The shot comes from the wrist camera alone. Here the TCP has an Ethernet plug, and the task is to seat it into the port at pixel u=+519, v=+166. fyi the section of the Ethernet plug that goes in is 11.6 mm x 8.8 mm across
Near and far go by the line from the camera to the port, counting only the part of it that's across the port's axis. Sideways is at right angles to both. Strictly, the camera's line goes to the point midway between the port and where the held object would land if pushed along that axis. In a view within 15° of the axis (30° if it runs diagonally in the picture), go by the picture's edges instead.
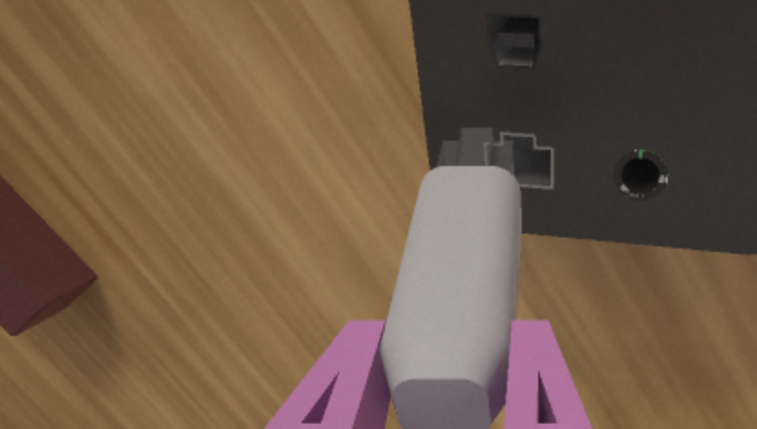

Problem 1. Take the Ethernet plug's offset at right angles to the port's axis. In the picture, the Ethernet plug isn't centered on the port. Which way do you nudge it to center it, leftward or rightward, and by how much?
Rightward, 6.7 mm
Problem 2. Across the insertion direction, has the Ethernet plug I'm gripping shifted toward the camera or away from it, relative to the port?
It has shifted toward the camera.
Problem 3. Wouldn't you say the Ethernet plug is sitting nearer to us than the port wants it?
Yes
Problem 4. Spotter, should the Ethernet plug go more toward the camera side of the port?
No
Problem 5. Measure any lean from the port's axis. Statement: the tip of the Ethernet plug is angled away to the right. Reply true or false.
false
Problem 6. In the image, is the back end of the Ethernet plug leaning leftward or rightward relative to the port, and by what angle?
Rightward, 12°
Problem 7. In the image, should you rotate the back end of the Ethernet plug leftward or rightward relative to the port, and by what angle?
Leftward, 12°
